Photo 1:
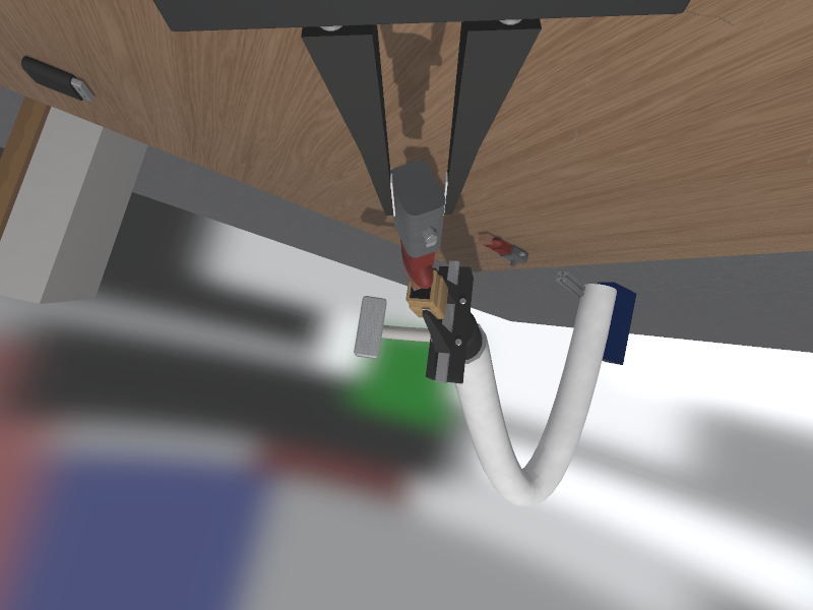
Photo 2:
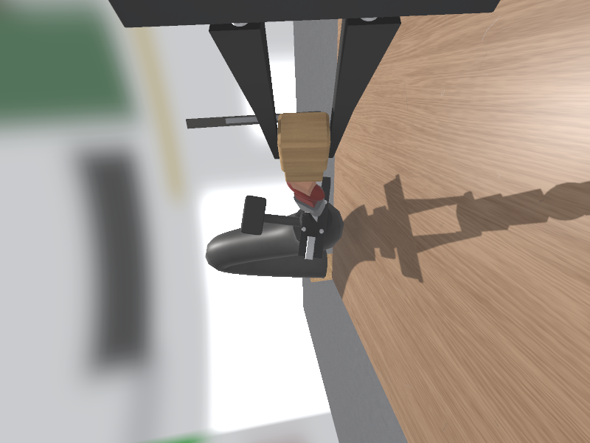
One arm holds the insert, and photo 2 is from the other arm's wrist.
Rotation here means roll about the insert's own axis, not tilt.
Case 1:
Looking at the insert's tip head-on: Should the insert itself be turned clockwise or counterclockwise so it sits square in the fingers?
counterclockwise

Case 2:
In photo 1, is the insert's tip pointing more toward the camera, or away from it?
away

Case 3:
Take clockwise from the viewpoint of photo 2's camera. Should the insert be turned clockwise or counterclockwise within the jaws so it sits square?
counterclockwise

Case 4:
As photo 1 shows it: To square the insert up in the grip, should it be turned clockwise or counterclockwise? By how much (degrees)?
21 degrees clockwise

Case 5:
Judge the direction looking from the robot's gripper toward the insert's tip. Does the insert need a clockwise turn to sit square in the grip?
yes
